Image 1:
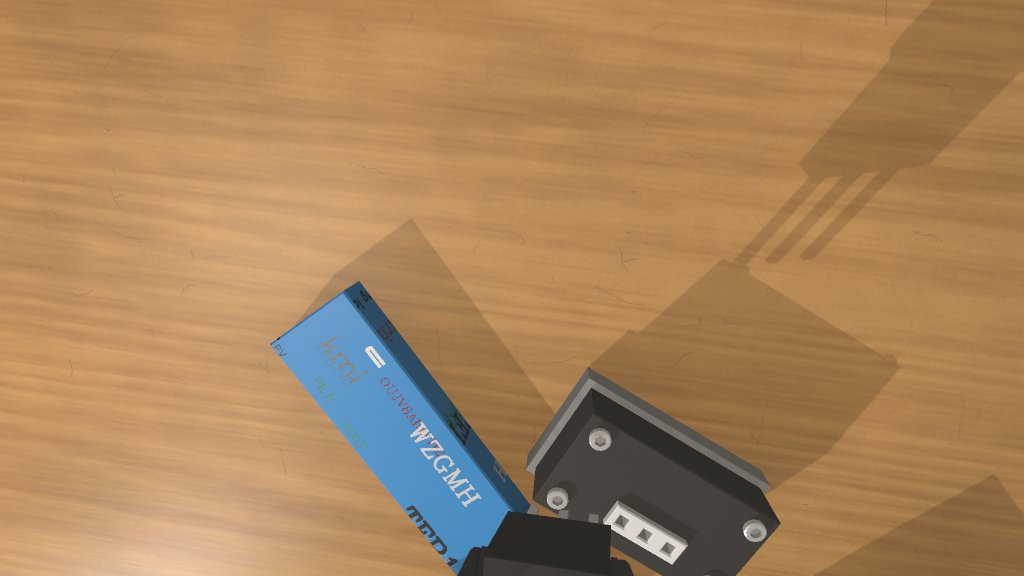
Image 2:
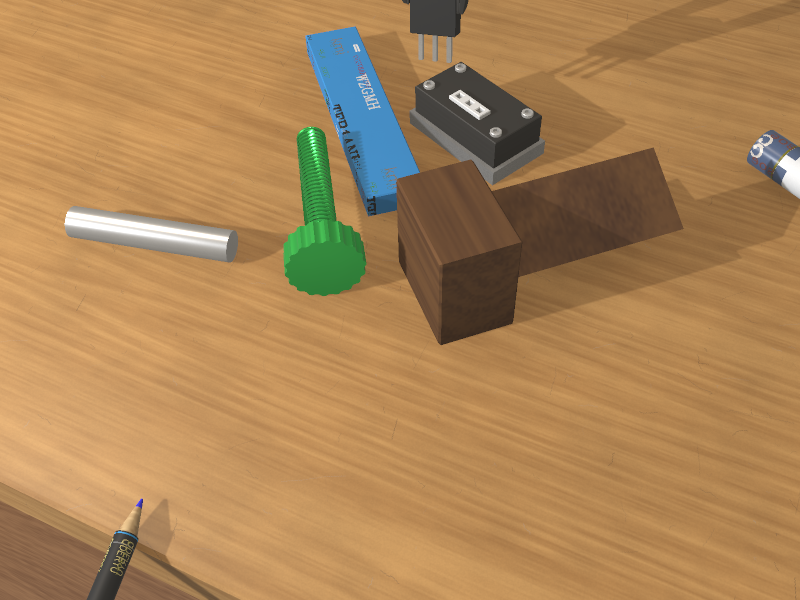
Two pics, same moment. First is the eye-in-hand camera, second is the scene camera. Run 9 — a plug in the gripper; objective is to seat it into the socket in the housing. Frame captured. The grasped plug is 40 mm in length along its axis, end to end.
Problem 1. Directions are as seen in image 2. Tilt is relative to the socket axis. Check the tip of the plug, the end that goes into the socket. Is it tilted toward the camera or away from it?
Toward the camera

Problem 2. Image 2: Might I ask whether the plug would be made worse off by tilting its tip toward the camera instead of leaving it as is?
Yes

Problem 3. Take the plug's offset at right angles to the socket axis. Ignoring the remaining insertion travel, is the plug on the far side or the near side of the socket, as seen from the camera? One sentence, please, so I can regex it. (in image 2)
It is on the far side.

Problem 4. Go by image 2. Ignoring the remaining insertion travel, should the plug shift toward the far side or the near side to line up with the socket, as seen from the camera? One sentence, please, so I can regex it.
It should shift toward the near side.

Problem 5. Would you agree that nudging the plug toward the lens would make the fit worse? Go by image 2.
No

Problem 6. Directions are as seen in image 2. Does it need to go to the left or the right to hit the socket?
right

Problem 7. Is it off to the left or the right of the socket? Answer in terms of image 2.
left

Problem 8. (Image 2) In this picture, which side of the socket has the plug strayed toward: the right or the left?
It has strayed toward the left.
